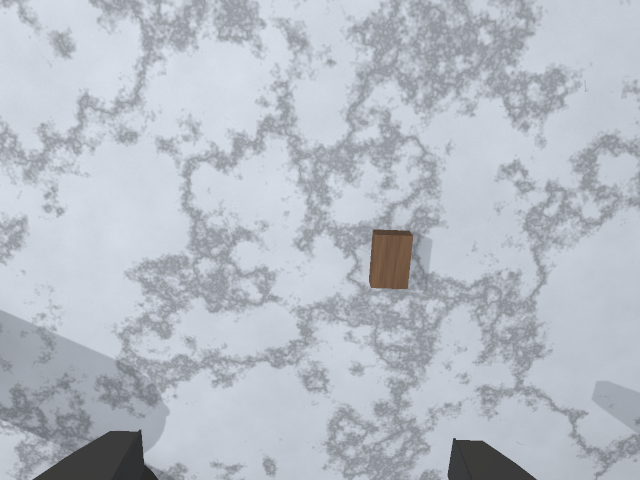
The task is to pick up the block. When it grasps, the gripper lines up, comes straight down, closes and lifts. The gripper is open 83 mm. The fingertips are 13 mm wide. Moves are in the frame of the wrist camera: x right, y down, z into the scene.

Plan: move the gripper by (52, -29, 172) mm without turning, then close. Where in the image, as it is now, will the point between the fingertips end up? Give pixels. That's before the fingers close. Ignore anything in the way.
(391, 285)

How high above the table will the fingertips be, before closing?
5 mm

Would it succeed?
Yes.

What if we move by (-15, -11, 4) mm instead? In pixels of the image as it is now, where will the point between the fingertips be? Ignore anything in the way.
(246, 409)

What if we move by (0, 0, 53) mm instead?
(304, 389)

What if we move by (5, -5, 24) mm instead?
(318, 402)

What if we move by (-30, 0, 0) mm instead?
(185, 453)

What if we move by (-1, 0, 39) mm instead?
(299, 402)
